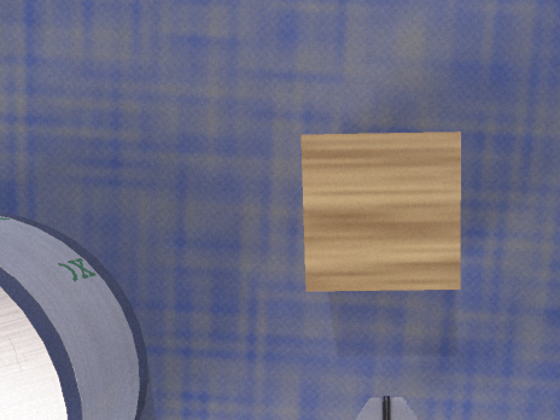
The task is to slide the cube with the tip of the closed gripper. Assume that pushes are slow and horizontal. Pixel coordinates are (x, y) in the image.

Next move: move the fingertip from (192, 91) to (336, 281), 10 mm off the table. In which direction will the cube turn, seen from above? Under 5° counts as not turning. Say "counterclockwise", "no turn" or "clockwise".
counterclockwise
